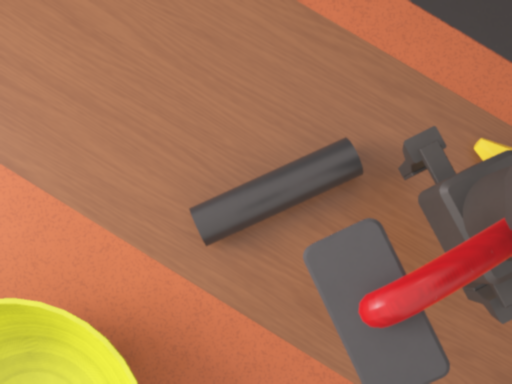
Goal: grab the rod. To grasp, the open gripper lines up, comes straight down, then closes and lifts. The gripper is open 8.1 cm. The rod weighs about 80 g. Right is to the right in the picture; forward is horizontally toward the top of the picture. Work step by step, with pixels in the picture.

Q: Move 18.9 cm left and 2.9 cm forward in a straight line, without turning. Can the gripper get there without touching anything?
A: Path of the gripper's tip: (443, 227) to (168, 186)
Height above the table: 3.6 cm to 3.6 cm
Nothing is in the way.
Answer: Yes
